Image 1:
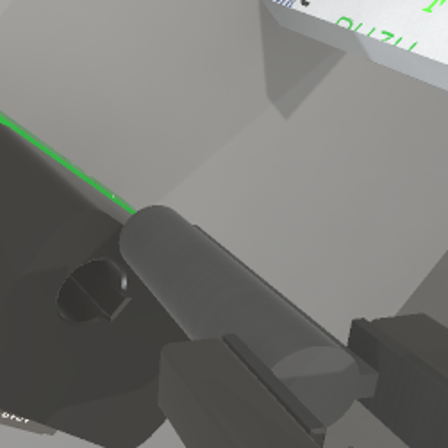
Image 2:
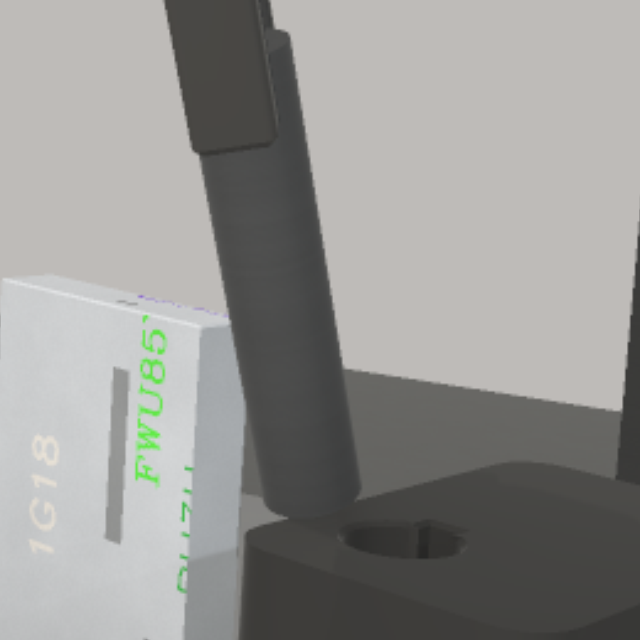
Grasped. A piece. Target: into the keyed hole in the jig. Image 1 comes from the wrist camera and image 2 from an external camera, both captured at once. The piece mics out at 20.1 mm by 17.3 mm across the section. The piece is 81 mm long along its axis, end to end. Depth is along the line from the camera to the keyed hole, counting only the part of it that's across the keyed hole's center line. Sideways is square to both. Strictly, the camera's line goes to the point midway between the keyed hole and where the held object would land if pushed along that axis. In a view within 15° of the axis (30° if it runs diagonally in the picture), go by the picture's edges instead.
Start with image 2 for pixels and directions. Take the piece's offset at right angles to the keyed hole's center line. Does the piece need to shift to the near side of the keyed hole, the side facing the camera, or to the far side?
near

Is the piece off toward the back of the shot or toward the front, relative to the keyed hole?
Toward the back

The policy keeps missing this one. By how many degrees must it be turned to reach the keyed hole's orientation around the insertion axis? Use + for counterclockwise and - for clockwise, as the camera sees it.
-40°

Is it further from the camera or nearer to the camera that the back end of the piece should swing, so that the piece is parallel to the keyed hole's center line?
further

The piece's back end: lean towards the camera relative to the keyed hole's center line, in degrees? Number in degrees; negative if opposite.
+16

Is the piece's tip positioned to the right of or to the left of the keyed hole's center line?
left

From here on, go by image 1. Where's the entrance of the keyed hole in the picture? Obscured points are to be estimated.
(91, 293)

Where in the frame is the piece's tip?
(152, 238)

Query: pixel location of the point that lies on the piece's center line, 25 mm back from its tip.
(186, 272)

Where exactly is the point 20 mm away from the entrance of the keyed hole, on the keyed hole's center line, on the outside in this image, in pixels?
(130, 334)

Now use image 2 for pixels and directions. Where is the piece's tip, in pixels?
(312, 491)

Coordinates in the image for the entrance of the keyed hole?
(402, 538)

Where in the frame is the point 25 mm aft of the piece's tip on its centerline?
(290, 363)

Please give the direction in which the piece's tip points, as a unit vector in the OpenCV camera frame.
[0.17, 0.90, 0.39]

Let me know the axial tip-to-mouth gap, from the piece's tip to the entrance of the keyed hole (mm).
3.1

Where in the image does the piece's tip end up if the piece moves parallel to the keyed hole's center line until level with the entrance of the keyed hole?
(311, 508)

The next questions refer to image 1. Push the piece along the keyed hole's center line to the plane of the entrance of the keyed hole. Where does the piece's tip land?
(145, 232)

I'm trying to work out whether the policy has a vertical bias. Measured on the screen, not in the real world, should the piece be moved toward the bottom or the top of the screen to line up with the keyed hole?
Bottom

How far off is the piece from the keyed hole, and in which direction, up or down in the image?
20.8 mm up
